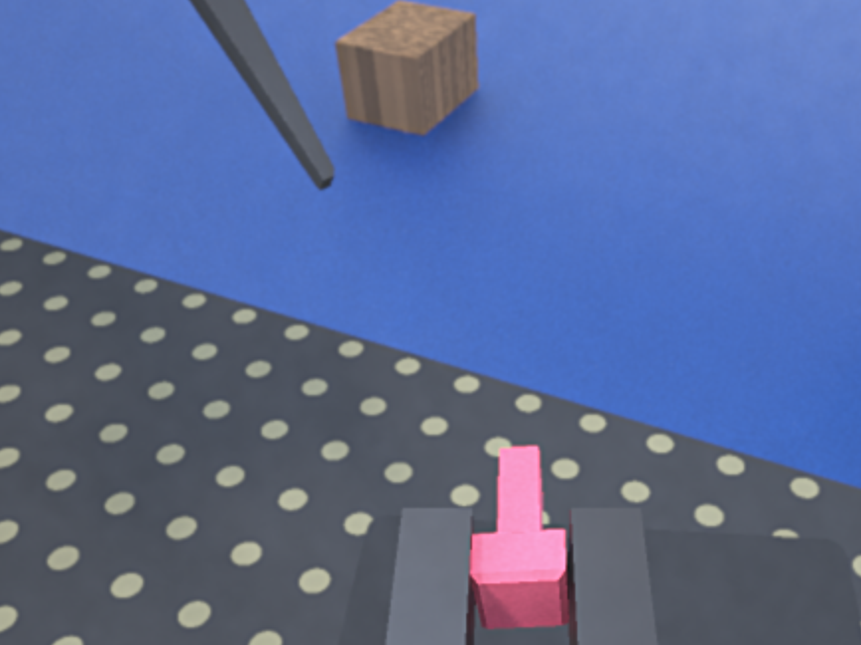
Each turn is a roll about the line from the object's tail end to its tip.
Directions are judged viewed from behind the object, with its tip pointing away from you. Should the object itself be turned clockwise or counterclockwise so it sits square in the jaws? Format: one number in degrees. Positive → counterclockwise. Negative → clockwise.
-5

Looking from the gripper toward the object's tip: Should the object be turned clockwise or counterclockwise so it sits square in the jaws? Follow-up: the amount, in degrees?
5° clockwise
